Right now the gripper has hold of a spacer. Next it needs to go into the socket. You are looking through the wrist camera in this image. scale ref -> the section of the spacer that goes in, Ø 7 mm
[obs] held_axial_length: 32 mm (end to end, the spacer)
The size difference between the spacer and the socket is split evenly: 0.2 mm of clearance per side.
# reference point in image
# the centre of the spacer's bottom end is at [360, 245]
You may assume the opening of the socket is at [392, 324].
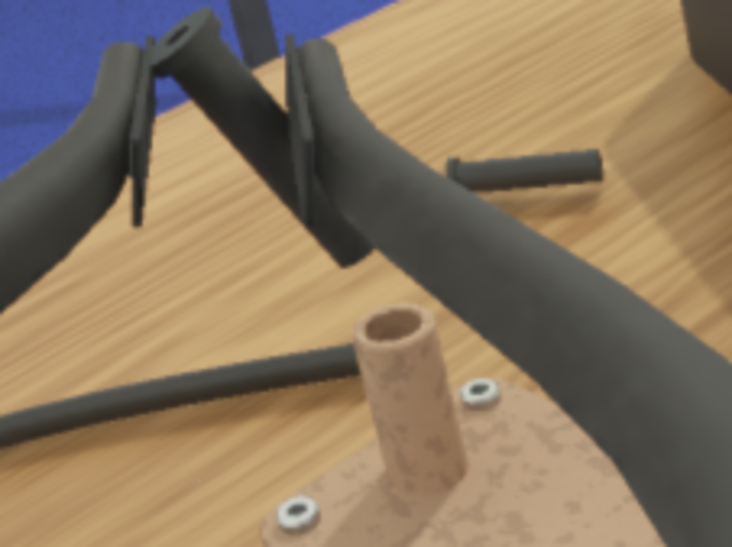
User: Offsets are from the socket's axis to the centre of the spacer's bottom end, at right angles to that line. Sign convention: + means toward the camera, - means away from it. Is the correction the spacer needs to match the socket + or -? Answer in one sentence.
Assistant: The correction is -.
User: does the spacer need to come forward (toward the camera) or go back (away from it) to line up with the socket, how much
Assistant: back, 15.5 mm
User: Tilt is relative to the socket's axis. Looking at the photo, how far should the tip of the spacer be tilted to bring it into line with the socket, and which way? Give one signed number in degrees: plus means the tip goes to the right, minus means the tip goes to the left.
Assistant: -25°
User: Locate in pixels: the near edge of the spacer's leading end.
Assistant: [364, 259]
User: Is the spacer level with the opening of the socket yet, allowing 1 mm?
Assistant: no
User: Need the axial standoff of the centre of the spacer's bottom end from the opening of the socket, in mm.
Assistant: 19.3 mm
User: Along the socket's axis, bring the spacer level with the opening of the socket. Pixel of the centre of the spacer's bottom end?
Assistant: [397, 394]
